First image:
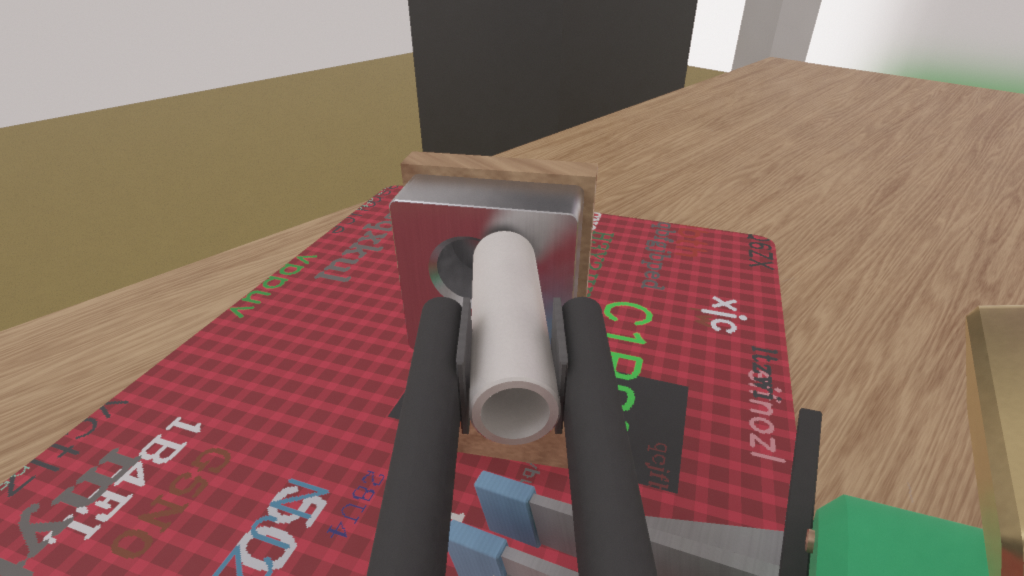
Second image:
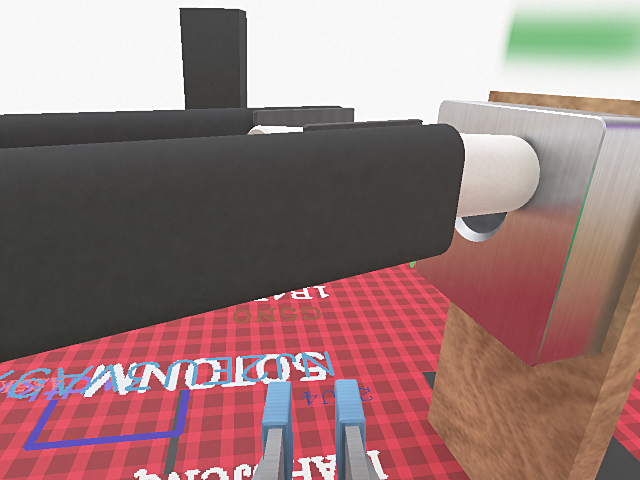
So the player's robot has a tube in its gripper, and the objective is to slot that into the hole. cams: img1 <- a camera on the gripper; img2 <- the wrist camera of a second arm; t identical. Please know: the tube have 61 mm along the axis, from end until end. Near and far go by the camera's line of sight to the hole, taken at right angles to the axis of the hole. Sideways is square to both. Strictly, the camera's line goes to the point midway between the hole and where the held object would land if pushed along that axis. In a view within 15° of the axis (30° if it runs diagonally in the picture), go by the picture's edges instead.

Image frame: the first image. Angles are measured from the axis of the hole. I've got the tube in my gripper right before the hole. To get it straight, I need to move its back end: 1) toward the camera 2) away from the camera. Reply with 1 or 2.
2
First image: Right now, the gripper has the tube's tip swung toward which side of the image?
Left
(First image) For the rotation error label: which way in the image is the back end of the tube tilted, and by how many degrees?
Right, 12°
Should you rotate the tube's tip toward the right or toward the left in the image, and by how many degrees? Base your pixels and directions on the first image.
Toward the right, 12°
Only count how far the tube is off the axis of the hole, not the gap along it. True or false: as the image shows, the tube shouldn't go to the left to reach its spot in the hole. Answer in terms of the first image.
False
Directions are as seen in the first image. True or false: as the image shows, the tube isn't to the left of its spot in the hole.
True
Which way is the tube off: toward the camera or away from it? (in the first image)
Toward the camera, 11.1 mm.
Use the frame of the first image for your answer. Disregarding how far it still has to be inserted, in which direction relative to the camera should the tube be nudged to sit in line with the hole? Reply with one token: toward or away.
away
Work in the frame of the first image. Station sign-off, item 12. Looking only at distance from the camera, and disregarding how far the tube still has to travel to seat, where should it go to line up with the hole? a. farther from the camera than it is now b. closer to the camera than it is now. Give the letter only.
a
